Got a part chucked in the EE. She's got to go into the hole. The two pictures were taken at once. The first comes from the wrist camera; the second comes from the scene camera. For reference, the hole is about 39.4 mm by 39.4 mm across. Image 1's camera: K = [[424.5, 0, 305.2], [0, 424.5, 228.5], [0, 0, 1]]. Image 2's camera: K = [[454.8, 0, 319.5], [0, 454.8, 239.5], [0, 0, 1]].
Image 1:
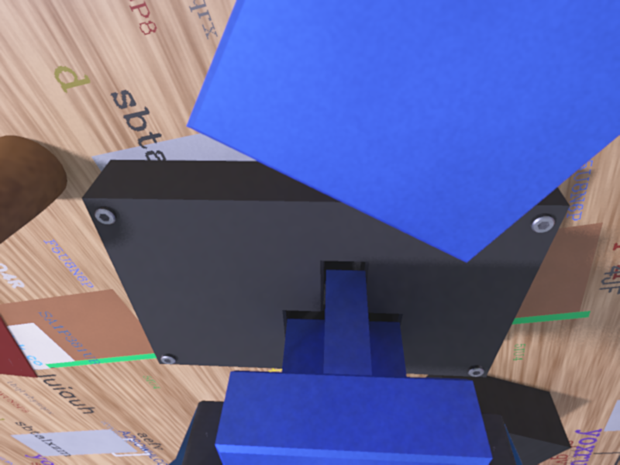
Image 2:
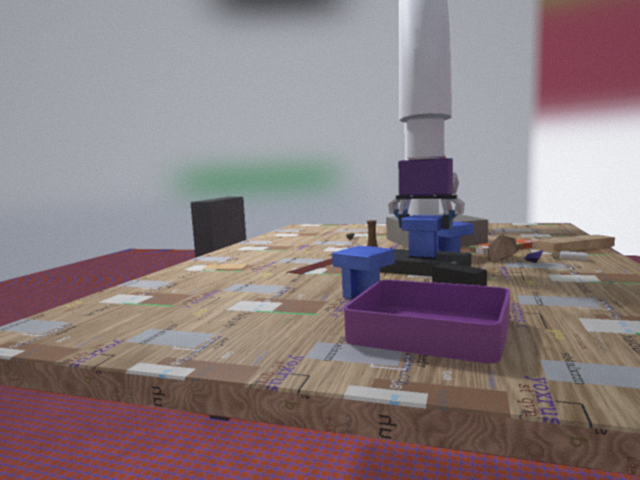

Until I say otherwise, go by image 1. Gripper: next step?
It's lined up and straight, so guide it straight in.
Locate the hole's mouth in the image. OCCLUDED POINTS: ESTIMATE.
(342, 304)
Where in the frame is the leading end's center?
(343, 307)
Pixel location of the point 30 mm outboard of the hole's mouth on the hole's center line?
(343, 387)
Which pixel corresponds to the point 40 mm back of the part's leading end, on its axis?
(345, 428)
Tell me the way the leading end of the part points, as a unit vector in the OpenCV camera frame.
[0.06, -0.66, 0.75]
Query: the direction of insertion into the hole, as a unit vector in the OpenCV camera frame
[0.06, -0.66, 0.75]
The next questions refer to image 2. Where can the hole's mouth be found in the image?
(425, 255)
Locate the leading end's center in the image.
(425, 254)
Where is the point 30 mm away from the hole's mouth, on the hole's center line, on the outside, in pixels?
(424, 236)
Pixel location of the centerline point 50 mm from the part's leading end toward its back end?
(425, 221)
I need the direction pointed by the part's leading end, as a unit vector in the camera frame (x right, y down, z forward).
[0.04, 0.99, 0.15]
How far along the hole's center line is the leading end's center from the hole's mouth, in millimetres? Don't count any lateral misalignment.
1.7 mm
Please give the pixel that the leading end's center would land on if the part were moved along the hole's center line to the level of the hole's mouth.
(425, 255)
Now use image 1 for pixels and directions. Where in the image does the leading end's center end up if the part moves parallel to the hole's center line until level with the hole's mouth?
(343, 303)
